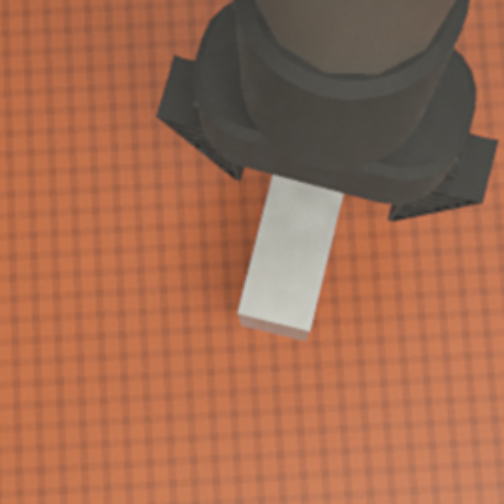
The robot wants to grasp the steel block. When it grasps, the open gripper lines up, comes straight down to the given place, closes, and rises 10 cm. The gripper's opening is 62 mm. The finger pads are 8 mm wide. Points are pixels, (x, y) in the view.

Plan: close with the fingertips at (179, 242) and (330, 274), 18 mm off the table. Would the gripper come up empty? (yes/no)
no
